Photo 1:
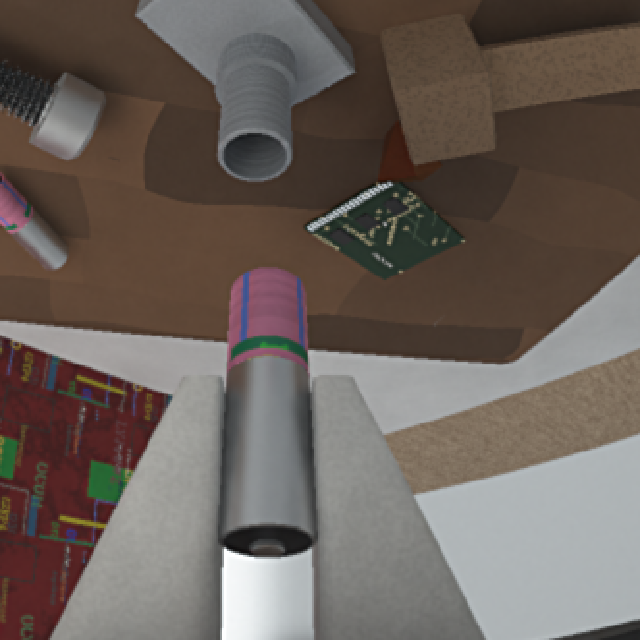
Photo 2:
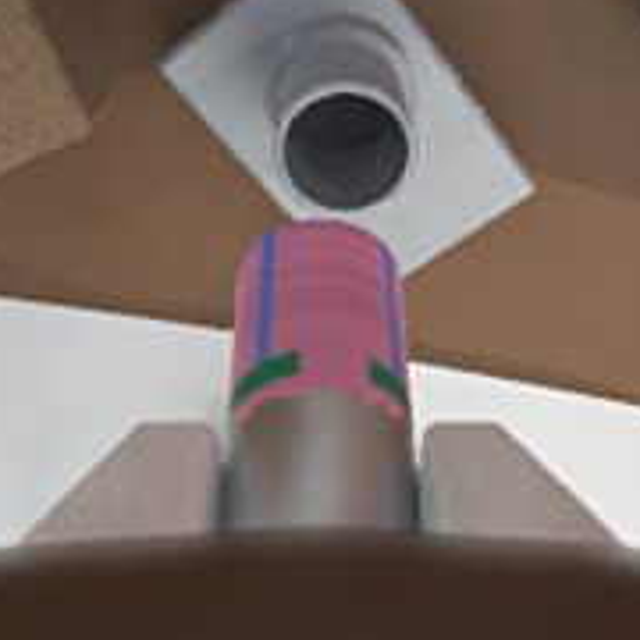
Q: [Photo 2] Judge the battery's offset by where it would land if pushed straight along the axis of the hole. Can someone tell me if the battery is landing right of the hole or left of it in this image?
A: It's landing left of it.
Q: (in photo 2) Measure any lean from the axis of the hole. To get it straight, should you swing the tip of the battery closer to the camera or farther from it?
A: farther
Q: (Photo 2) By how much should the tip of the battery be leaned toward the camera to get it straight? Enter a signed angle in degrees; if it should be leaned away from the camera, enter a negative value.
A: -13.5°
